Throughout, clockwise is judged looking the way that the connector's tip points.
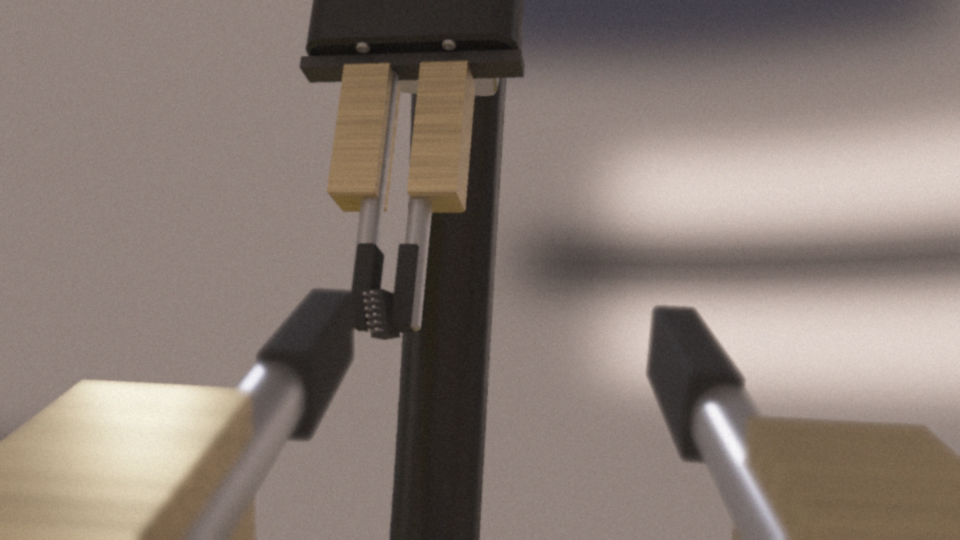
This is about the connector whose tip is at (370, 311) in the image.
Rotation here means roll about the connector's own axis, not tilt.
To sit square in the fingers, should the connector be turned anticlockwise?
yes
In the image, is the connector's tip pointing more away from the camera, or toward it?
toward
